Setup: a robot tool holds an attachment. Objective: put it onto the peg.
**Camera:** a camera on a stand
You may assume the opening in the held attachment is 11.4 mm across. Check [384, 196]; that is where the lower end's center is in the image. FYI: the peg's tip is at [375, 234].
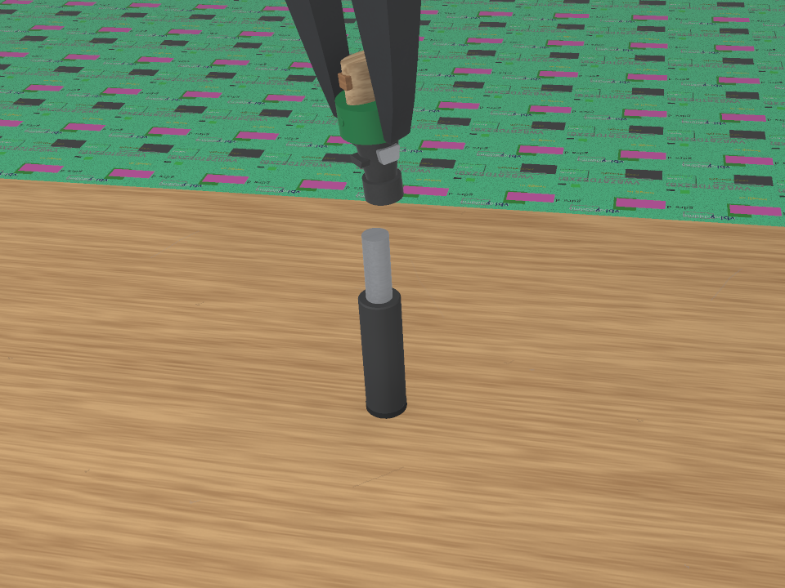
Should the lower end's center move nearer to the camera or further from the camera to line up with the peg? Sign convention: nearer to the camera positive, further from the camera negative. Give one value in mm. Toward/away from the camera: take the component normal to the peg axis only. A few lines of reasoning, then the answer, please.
Lower end at [384, 196], peg at [375, 234]
Gap along the axis ≈ 15.5 mm
Pushed straight on, it lands at [386, 230]
Its miss has a component of 3.8 px further from the camera
Scale that way ≈ 1.24 px/mm
Offset = 3.8 / 1.24 = 3.1 mm
Final answer: 3.1
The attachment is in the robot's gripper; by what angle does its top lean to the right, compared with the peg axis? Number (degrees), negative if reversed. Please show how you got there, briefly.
Lower end at [384, 196]
50 mm back along its center line: [368, 78]
If it were straight, that would be at [377, 77]
The difference has a component of 8.8 px to the left
At about 2.68 px/mm, that's 8.8 / 2.68 = 3.3 mm
Its top leans asin(3.3 / 50) = 4° that way, so its lower end points to the right
Final answer: -4
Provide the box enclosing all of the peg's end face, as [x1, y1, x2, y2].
[361, 227, 388, 241]
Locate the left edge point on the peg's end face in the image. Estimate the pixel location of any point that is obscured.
[361, 235]
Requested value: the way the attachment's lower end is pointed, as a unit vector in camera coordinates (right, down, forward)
[0.11, 0.83, 0.55]
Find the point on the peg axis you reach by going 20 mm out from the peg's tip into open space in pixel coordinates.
[372, 190]
